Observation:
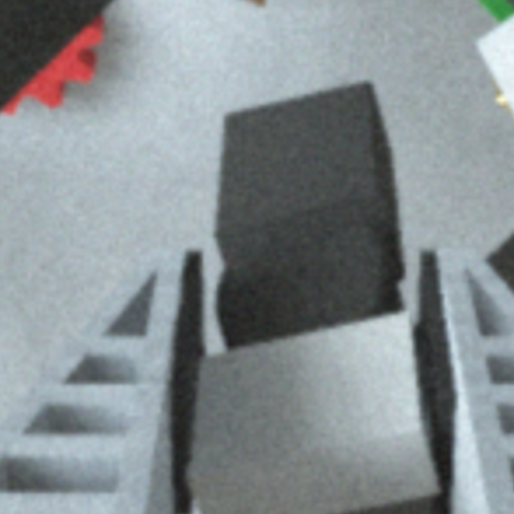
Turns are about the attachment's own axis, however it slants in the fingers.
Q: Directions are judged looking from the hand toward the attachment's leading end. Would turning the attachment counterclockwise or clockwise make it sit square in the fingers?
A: clockwise
